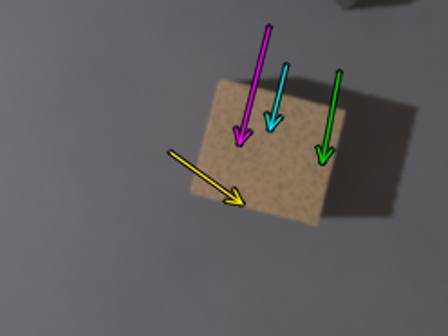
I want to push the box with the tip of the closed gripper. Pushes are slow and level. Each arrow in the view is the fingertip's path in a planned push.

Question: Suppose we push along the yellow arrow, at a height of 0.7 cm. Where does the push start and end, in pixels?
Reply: From (170, 152) to (241, 203)

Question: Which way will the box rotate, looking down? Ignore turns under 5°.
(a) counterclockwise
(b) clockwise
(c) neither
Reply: a
